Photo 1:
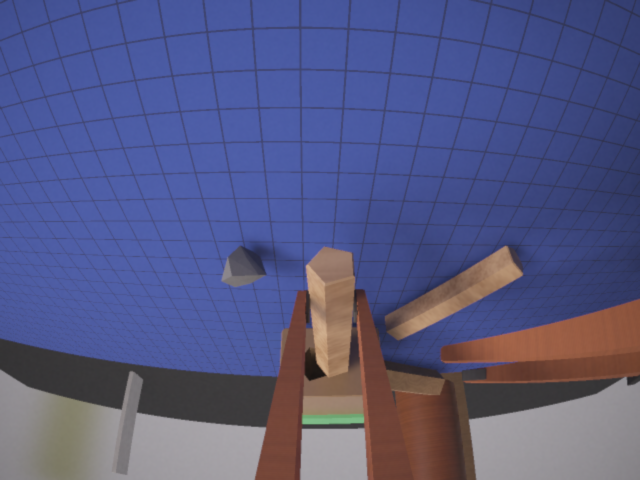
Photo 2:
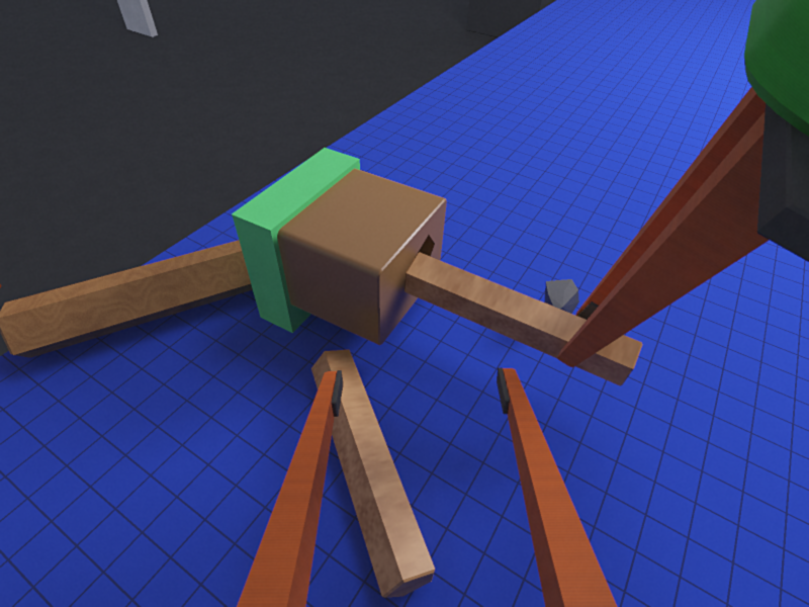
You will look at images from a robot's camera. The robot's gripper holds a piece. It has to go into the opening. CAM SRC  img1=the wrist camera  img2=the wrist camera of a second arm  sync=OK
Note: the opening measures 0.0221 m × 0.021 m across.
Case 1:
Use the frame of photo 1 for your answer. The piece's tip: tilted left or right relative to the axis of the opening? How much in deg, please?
0°
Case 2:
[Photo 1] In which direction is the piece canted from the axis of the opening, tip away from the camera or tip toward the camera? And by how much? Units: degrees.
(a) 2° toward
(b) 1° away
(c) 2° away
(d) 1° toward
a
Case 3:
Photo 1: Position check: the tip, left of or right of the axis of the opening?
Right
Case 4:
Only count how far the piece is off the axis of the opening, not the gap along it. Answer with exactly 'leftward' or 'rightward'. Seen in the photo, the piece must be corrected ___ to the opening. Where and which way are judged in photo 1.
leftward
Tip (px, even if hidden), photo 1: (333, 363)
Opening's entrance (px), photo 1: (315, 363)
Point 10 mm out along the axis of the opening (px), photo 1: (314, 357)
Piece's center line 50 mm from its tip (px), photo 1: (333, 323)
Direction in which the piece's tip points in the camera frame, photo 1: [0.04, 0.66, 0.75]
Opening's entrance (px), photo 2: (423, 257)
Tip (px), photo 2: (413, 271)
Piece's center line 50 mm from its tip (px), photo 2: (519, 316)
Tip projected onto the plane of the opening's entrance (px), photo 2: (412, 271)
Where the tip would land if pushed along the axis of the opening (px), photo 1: (333, 363)
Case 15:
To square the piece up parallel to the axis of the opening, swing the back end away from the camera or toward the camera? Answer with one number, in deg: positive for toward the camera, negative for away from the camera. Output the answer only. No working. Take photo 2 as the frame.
1
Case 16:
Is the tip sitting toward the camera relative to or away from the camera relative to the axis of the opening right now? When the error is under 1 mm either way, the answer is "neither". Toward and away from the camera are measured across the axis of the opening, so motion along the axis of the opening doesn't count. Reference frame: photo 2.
Toward
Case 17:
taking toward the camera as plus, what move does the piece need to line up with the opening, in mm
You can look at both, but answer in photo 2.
-8 mm
